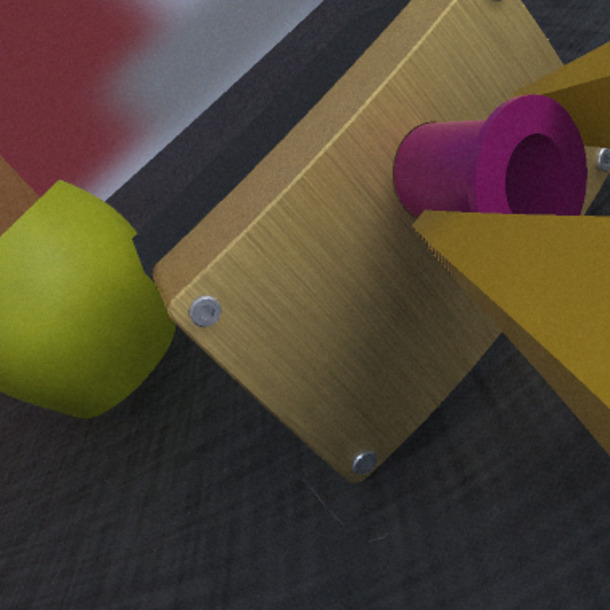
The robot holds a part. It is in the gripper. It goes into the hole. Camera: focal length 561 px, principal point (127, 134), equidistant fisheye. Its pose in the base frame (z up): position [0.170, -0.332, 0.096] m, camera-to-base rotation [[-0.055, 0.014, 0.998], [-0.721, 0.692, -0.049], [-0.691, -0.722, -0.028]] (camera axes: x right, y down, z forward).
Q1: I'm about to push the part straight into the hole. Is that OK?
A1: Yes. It's lined up and straight, so push it straight in.
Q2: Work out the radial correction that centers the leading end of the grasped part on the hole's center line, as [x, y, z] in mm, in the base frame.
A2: [0.0, 0.0, 0.0]
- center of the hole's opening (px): (433, 171)
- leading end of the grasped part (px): (434, 171)
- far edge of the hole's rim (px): (470, 174)
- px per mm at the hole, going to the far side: 4.0
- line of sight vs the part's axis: 34.6 degrees
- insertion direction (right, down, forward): [-0.05, 0.01, 1.00]
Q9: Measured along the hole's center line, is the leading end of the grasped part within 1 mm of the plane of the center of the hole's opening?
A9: yes
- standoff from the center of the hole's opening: 0.01 cm
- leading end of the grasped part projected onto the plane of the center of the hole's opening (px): (433, 171)
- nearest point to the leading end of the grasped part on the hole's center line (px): (434, 171)
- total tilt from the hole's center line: 0.0 degrees
